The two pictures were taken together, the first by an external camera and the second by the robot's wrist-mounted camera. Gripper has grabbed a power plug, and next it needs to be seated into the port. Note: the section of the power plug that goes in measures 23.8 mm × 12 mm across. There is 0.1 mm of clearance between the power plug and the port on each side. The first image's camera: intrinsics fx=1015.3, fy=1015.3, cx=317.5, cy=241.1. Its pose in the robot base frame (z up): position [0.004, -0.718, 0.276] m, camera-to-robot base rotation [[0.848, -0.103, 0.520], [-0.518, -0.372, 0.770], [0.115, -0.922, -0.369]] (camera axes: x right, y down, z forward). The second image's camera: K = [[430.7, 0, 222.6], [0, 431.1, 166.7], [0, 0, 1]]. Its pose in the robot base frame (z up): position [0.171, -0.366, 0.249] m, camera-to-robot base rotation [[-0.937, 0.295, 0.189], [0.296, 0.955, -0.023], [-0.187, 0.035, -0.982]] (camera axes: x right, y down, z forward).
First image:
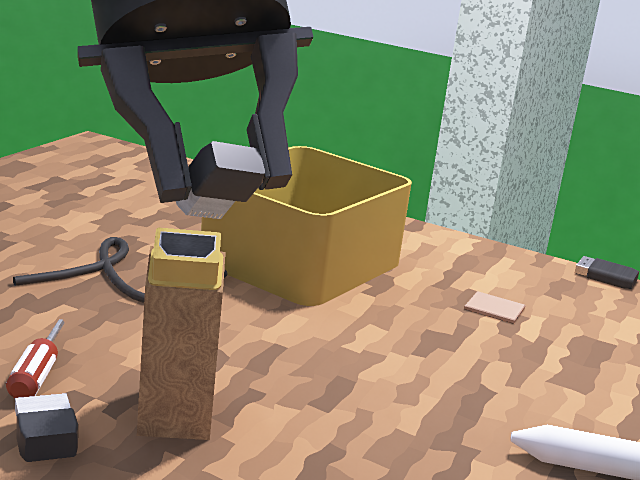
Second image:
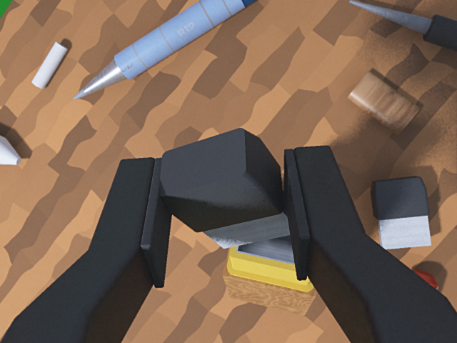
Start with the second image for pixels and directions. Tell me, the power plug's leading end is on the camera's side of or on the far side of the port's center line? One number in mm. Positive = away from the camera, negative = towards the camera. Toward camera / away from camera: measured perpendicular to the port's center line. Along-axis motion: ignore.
-2.3

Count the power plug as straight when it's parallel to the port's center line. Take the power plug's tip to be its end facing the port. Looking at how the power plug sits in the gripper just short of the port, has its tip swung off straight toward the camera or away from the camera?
Its tip has swung 4° toward the camera.

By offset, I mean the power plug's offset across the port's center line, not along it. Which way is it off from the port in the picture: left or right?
Left

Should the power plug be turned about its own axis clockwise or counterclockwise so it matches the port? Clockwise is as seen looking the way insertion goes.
clockwise

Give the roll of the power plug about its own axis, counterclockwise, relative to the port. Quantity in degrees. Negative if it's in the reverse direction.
16
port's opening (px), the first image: [187, 245]
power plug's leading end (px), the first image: [200, 205]
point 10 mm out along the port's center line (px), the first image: [188, 231]
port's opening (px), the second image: [275, 241]
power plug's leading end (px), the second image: [260, 222]
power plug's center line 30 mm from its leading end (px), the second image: [212, 173]
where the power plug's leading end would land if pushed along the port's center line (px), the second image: [260, 246]
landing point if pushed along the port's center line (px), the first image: [198, 240]
